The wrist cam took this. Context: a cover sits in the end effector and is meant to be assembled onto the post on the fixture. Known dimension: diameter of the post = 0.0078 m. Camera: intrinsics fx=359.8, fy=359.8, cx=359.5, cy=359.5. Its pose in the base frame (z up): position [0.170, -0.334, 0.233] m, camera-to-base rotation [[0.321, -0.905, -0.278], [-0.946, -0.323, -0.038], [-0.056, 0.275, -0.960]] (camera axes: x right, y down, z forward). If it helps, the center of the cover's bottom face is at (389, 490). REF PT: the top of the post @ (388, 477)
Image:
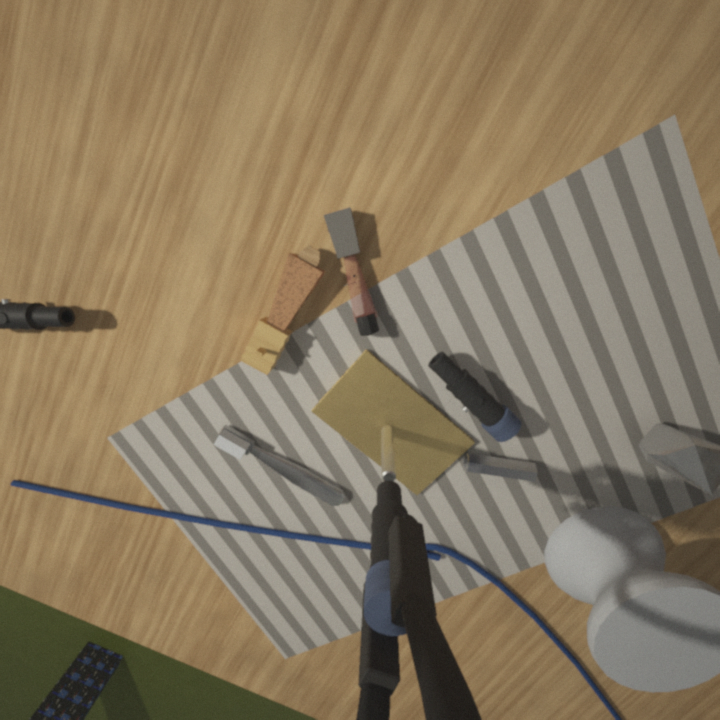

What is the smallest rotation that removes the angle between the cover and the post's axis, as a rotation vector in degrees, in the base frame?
[0, 0, 0]
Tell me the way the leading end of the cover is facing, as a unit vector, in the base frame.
[0.00, 0.00, -1.00]
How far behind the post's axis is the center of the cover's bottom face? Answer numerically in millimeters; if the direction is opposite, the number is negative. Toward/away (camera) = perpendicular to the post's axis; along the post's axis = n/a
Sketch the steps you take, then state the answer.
Leading end at (389, 490), post at (388, 477)
Gap along the axis ≈ 7.2 mm
Pushed straight on, it lands at (388, 482)
Its miss has a component of 4.7 px away from the viewer
Scale that way ≈ 1.59 px/mm
Offset = 4.7 / 1.59 = 3.0 mm
Answer: 3.0
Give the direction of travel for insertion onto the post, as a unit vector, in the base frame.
[0.00, 0.00, -1.00]
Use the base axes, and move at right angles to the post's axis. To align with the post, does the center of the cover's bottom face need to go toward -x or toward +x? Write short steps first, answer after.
Move to the right ≈ 0.2 mm, along [0.37, -0.93, 0.00]
Move away from the viewer ≈ -2.9 mm, along [-0.93, -0.37, 0.00]
x: 0.2 × 0.37 + -2.9 × -0.93 = 2.8 mm
Answer: +x
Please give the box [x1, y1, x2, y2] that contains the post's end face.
[383, 473, 394, 482]
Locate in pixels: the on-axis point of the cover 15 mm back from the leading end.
(389, 509)
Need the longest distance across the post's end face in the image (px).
11
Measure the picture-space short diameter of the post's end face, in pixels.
10
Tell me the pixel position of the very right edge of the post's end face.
(394, 477)
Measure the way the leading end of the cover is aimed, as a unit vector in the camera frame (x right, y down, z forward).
[0.06, -0.28, 0.96]
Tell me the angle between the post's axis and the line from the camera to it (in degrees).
34
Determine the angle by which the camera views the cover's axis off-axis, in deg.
36
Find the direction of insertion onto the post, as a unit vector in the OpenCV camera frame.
[0.06, -0.28, 0.96]
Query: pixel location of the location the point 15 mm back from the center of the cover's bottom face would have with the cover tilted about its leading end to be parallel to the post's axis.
(389, 509)
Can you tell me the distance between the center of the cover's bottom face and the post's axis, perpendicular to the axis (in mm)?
2.9
